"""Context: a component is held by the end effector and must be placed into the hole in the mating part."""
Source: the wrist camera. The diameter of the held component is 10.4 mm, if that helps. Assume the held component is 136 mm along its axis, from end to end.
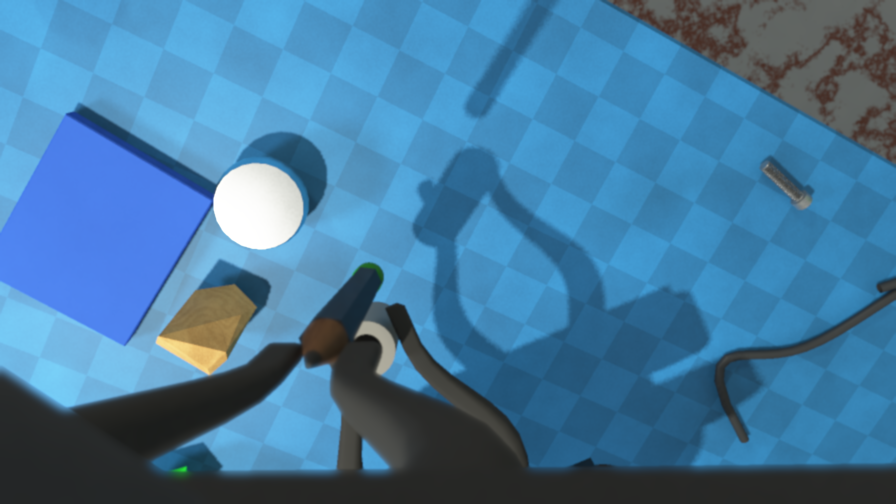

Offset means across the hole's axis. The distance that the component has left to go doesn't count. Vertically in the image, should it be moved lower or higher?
Lower

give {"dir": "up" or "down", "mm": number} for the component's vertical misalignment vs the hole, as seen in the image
{"dir": "up", "mm": 26.4}

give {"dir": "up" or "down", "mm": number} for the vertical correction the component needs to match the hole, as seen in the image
{"dir": "down", "mm": 26.4}

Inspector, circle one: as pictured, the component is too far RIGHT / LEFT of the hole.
Right

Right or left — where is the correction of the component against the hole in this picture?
Left

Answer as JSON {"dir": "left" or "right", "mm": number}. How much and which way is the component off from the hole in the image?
{"dir": "right", "mm": 1.5}
